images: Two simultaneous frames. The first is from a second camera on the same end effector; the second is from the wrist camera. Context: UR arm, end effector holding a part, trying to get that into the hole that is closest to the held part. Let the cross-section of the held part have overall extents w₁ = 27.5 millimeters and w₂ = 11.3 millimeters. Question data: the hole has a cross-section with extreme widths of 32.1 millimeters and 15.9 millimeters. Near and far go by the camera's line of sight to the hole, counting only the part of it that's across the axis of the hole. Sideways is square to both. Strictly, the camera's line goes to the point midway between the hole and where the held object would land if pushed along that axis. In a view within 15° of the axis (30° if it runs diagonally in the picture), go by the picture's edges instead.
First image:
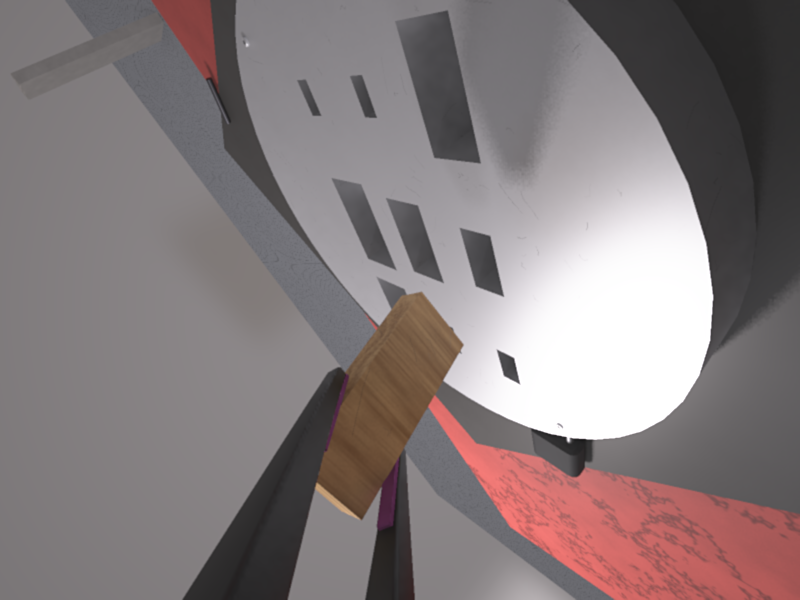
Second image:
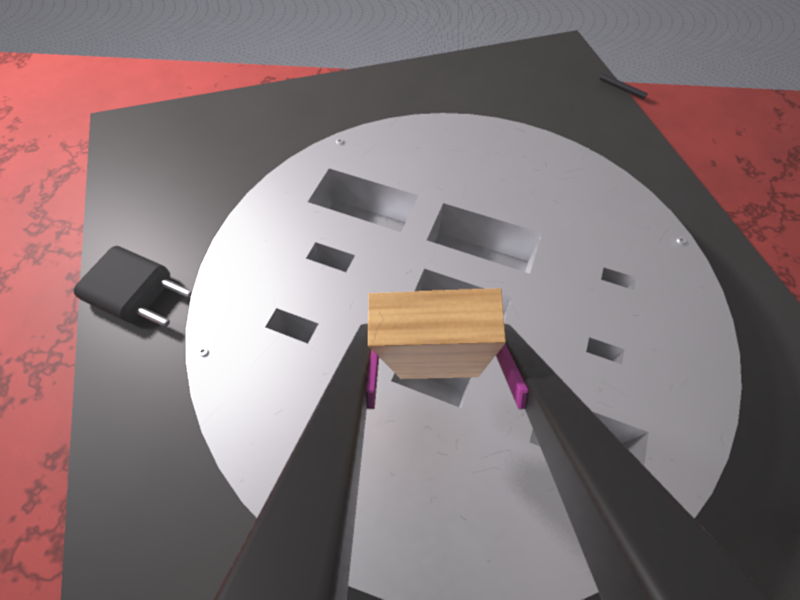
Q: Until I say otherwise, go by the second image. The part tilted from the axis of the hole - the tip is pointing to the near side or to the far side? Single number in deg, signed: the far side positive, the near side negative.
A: 14
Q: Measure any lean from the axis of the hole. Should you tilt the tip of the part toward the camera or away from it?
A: toward
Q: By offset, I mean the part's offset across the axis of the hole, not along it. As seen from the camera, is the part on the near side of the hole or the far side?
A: near
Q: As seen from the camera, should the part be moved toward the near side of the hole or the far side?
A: far
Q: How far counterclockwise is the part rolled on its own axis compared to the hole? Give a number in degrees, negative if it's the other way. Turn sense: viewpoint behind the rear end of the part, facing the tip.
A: 21
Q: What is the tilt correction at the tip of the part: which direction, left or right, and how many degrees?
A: Left, 3°
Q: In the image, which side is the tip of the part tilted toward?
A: Right
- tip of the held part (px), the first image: [433, 320]
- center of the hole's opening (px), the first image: [482, 263]
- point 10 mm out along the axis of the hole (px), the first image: [467, 277]
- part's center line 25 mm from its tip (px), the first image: [399, 371]
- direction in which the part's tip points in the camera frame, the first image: [0.51, -0.69, 0.52]
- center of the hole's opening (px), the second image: [431, 378]
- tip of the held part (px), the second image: [438, 362]
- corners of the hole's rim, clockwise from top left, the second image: [404, 349], [472, 374], [461, 408], [390, 381]
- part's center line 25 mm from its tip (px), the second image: [437, 351]
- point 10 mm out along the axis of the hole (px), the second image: [433, 370]
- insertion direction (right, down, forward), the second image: [-0.01, 0.47, 0.88]
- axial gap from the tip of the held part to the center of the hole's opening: 36.3 mm
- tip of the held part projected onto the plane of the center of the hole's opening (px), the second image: [431, 392]
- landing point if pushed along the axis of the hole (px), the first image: [493, 263]
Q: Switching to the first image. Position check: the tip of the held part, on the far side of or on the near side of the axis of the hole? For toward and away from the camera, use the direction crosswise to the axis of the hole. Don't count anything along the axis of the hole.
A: near side
